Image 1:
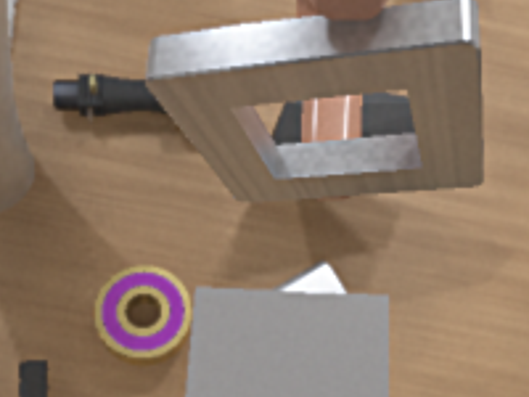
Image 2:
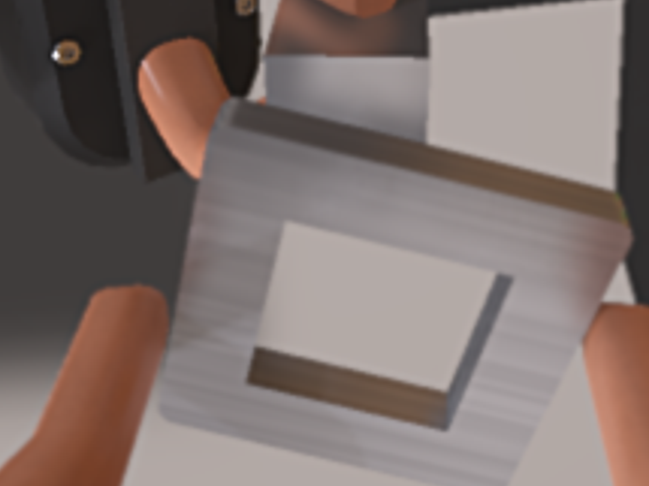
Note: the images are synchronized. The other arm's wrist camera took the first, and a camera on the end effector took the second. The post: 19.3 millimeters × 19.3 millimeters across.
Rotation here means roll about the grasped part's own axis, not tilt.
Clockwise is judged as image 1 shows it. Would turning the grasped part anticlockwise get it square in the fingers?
No

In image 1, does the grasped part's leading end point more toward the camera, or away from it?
Toward

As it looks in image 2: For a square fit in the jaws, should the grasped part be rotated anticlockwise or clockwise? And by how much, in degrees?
14° anticlockwise

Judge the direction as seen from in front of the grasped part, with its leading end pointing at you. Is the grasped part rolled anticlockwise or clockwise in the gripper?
Anticlockwise
